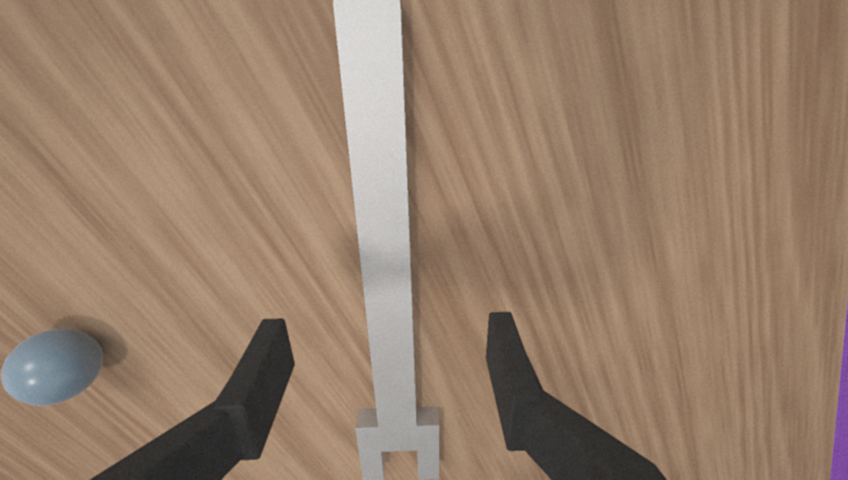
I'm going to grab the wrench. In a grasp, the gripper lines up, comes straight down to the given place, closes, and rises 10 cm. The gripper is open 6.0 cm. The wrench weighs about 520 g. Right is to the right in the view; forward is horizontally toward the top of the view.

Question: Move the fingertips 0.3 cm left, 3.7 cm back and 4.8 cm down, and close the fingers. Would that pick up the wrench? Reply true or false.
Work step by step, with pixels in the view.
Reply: Open fingertips: [326, 332] and [456, 328]
Their height above the table: 0.9 cm
Way in: clear.
The fingers overlap it by 0.3 cm from their tips.
Width at the pads: 1.9 cm
Once gripped, the pads press on it head-on.
Weight: about 520 g
Center of mass: [391, 324], 0.1 cm horizontally from the middle of where it's gripped
The pads can hold that.
Answer: true
